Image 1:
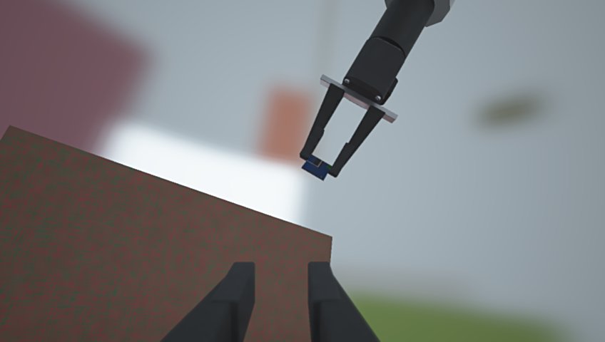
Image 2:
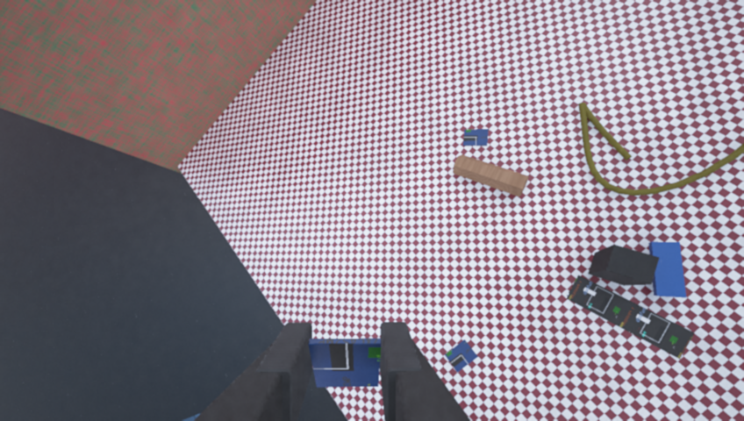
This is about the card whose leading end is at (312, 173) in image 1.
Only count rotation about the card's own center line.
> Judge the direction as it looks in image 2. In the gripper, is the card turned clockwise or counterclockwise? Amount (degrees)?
0°
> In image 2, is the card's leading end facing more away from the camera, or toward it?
Away
